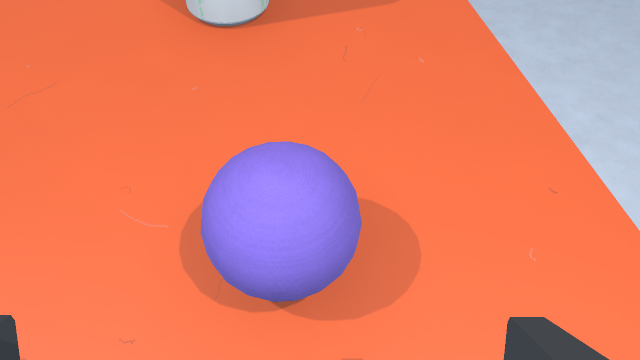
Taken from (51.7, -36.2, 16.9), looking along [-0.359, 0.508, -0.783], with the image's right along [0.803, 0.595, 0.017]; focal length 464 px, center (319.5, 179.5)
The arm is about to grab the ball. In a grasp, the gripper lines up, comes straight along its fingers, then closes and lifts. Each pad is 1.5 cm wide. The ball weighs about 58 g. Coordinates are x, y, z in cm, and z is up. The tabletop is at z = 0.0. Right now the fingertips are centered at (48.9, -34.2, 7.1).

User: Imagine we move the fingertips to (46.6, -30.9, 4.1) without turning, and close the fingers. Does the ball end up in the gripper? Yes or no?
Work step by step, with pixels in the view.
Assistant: Open fingertips: (119, 250) and (445, 252)
Their height above the table: 4.1 cm
Way in: clear.
The fingers overlap it by 0.5 cm from their tips.
They meet a corner or a slope.
That's too steep for friction to hold.
Answer: No
